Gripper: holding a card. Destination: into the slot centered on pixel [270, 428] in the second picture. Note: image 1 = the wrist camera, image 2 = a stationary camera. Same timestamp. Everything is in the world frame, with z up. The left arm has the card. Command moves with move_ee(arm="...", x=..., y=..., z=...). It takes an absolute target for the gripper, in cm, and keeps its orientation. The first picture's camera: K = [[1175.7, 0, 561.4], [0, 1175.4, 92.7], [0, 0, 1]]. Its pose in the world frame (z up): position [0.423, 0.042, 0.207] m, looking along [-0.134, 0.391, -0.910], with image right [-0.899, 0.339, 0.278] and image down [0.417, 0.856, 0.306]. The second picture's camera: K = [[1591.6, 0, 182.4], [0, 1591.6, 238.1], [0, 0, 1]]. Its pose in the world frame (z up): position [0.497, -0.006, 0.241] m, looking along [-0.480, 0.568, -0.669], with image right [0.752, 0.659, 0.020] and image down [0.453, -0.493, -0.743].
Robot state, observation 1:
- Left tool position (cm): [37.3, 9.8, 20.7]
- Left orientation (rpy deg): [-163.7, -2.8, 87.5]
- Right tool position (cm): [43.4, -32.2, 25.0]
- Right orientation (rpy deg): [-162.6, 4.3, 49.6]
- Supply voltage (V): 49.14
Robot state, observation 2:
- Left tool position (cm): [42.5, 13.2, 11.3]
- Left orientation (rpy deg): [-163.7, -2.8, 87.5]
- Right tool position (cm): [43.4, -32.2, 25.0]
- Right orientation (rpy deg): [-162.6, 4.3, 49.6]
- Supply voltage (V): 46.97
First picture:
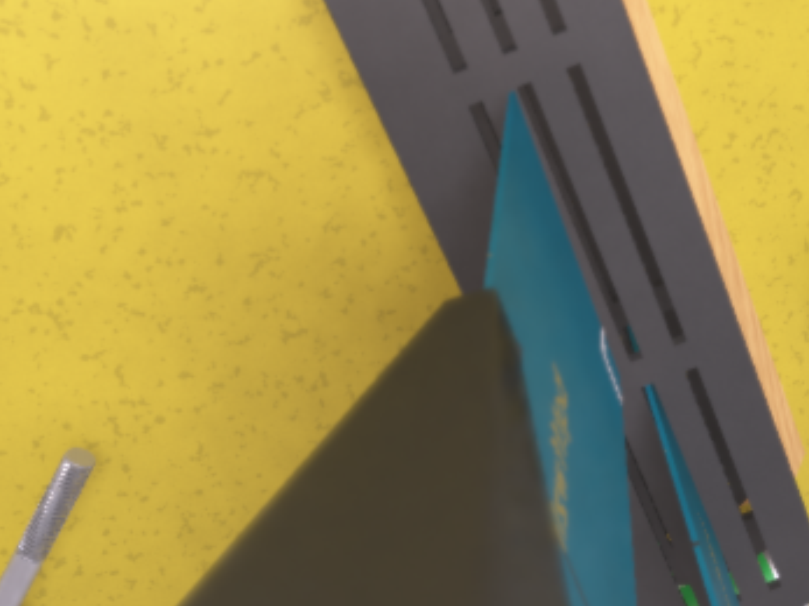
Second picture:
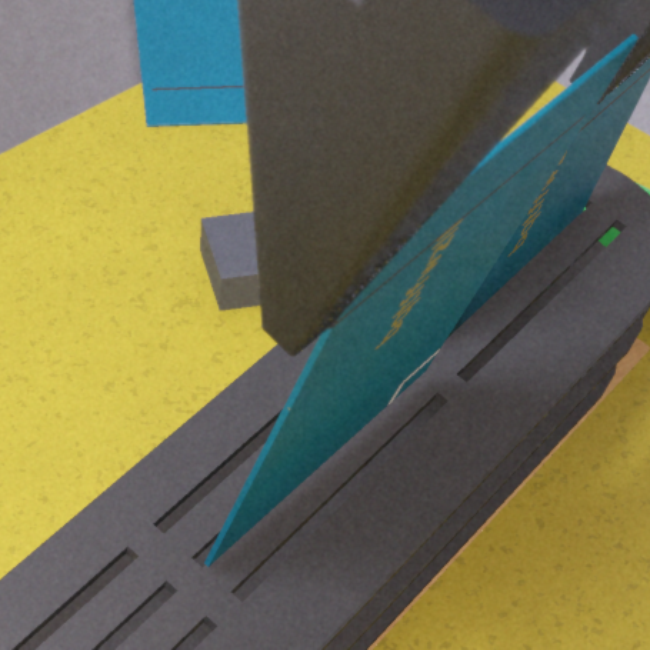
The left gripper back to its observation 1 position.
move_ee(arm="left", x=37.3, y=9.8, z=20.7)
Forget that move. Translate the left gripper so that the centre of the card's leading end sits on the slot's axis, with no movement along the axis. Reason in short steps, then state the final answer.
Now at [42.5, 13.2, 11.3]
Move by [-1.1, 0.1, 0.2]
x: 42.5 - 1.1 = 41.4
y: 13.2 + 0.1 = 13.3
z: 11.3 + 0.2 = 11.5
So: move_ee(arm="left", x=41.4, y=13.3, z=11.5)
